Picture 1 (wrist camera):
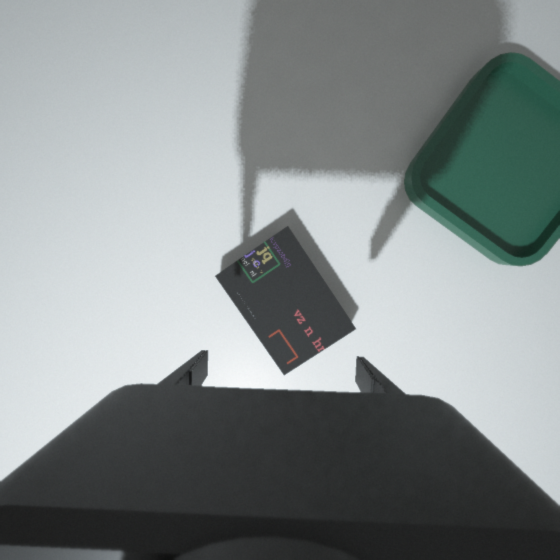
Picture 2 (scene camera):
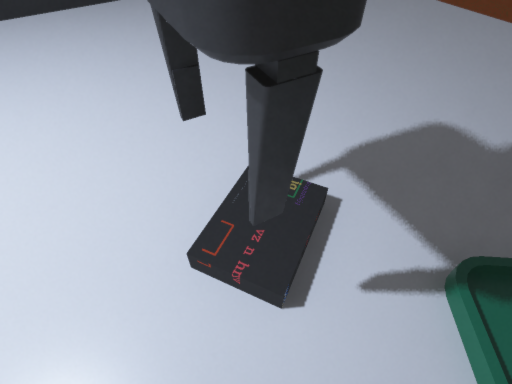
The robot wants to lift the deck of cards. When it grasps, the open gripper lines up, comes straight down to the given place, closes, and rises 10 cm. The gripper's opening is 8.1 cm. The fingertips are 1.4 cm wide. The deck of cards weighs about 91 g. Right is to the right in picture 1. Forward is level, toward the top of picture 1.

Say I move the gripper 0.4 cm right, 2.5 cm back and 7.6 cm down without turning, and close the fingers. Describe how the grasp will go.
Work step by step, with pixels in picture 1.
Open fingertips: (237, 359) and (338, 363)
Their height above the table: 0.7 cm
Way in: clear.
The fingers overlap it by 1.2 cm from their tips.
They meet a corner or a slope.
That's too steep for friction to hold.
Answer: It slips out as the fingers close.

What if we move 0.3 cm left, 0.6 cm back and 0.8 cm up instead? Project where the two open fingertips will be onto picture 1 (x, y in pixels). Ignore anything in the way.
(199, 379) and (353, 385)

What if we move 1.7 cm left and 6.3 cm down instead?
(207, 332) and (314, 336)

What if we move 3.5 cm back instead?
(209, 422) and (354, 429)

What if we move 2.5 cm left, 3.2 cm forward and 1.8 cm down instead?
(173, 299) and (308, 304)

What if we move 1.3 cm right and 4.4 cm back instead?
(233, 439) and (377, 445)

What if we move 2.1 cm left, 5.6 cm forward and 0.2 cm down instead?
(168, 261) and (317, 266)

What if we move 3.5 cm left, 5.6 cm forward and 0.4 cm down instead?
(145, 259) and (292, 265)

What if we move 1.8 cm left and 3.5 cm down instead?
(195, 343) and (316, 348)
